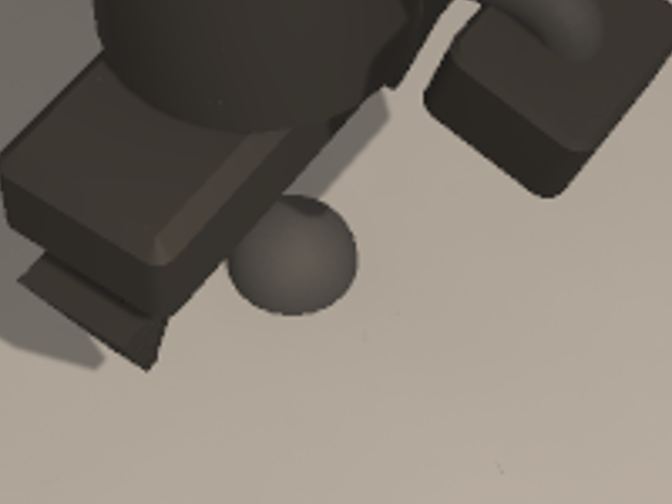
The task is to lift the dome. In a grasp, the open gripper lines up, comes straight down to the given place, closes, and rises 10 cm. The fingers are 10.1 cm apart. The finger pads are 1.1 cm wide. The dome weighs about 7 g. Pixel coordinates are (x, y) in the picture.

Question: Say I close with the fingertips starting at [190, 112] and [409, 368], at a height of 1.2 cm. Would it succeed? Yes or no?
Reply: No
